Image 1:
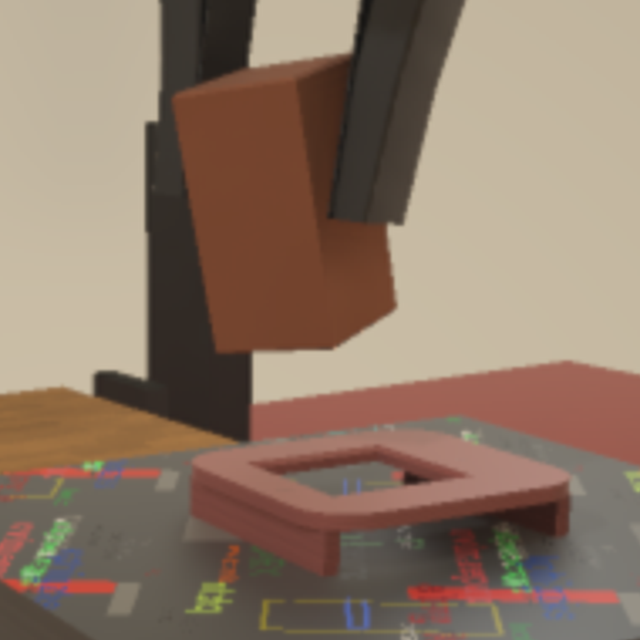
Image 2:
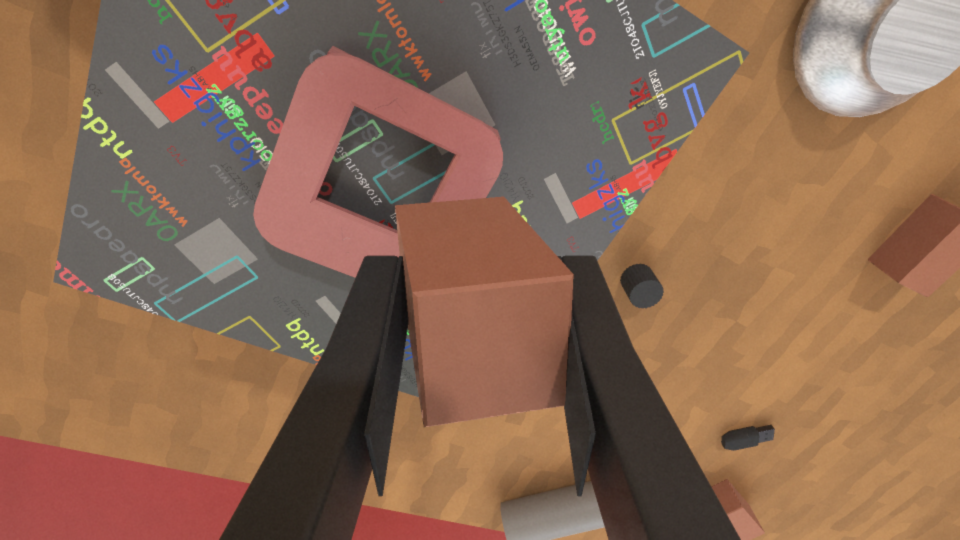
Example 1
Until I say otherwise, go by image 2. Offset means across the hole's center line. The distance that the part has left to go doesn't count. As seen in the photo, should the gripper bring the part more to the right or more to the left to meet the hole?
It should bring it more to the left.
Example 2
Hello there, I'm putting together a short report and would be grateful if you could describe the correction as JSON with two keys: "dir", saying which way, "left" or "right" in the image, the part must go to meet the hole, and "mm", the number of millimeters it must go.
{"dir": "left", "mm": 17.1}
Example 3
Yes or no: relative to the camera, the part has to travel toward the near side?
Yes
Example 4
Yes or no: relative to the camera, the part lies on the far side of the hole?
Yes
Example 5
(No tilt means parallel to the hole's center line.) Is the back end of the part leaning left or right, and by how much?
Right, 5.8°
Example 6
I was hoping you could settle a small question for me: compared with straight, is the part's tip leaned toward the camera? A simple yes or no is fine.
No
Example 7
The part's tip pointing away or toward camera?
away
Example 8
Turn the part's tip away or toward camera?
toward
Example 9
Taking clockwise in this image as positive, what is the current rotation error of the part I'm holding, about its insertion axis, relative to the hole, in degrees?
-28.6°
